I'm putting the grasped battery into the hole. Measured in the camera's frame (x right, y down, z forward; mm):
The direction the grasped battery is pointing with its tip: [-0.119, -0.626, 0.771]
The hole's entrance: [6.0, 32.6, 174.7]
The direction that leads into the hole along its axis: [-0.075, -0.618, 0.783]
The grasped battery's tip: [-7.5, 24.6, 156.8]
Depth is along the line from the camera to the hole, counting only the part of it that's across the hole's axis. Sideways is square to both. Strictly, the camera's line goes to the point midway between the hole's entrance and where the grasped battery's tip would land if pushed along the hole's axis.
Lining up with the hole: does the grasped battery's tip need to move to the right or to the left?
Right

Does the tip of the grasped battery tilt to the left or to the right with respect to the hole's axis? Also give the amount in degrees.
Left, 2.5°

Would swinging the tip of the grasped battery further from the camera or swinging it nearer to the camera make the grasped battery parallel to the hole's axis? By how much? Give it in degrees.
Further, 0.9°

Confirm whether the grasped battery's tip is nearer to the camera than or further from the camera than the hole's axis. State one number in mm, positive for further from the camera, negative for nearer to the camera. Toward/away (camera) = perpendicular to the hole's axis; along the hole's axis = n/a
-18
